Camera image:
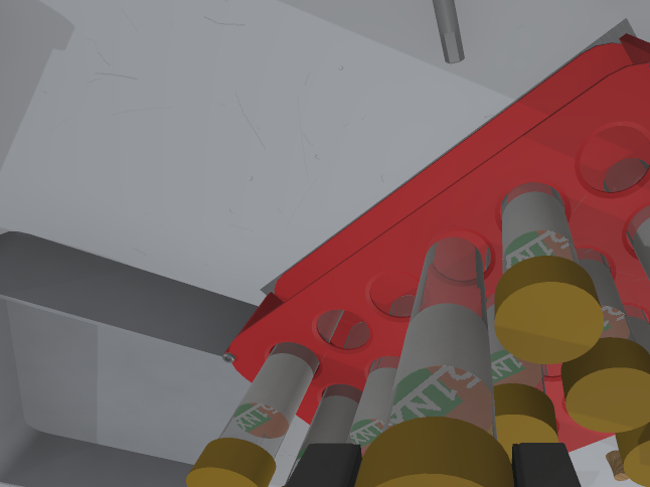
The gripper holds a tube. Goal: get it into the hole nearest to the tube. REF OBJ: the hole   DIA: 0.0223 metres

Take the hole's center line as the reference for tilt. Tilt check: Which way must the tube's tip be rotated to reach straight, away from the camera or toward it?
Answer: The tip must be rotated 12° toward the camera.
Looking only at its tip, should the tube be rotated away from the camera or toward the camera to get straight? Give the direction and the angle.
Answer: Toward the camera, 12°
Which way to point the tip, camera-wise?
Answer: Toward the camera.
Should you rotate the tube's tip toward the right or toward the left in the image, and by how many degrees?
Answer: Toward the right, 2°
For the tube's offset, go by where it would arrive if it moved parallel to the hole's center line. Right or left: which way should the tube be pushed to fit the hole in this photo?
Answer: It should be pushed to the right.
